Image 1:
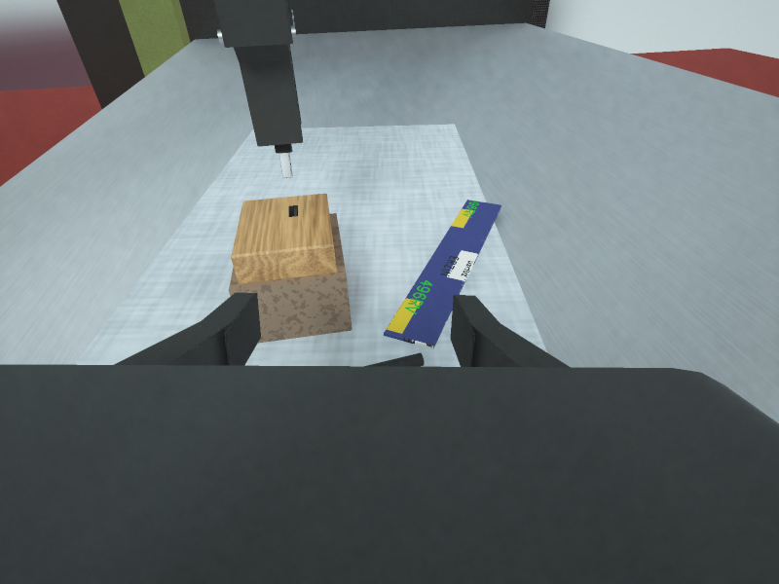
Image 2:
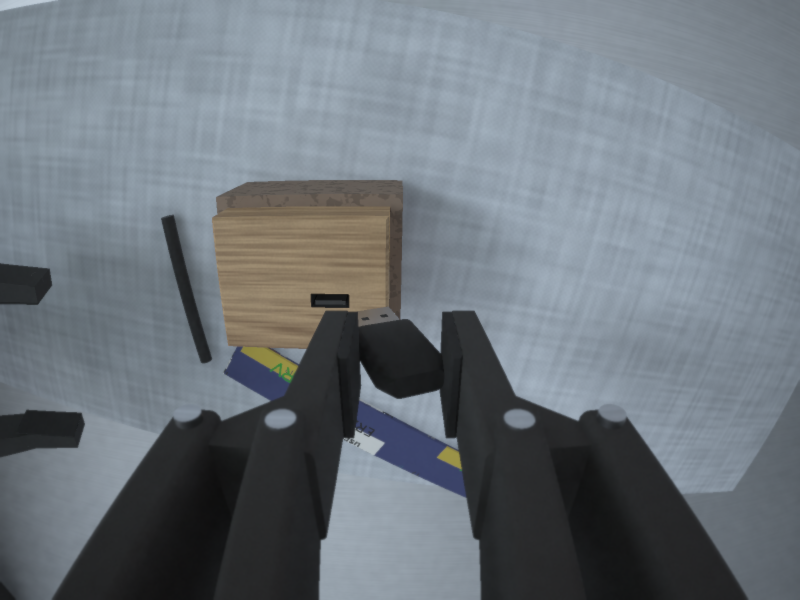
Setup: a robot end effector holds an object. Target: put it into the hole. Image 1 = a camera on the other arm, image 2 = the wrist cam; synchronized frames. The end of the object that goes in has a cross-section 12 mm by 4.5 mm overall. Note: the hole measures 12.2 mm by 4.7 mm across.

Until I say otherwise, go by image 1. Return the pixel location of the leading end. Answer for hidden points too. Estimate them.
(288,177)
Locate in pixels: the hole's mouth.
(293,211)
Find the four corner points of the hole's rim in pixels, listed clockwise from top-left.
(288,206), (298,205), (298,216), (288,217)
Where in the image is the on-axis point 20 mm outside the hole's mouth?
(286,173)
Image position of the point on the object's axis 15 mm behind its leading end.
(283,146)
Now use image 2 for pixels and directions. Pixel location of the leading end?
(368,316)
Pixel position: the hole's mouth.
(329,300)
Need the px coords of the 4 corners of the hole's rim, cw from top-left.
(310,293), (349,294), (349,308), (311,307)
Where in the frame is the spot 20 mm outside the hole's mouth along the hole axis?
(319,329)
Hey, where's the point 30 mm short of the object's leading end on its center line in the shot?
(407,369)
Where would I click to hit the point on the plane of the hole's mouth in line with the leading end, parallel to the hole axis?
(371,299)
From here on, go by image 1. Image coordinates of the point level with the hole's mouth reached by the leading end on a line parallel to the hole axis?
(292,199)
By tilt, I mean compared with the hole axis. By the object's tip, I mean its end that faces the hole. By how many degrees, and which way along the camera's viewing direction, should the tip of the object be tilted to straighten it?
21° away from the camera
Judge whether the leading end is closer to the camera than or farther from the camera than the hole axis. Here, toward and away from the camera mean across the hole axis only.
farther
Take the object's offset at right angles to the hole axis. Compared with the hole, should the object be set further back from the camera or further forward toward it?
Further forward
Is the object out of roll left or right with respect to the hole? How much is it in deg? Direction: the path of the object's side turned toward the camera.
right, 1°
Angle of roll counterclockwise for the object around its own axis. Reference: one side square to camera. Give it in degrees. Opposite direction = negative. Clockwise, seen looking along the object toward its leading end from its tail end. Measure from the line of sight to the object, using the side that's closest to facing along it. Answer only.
-3
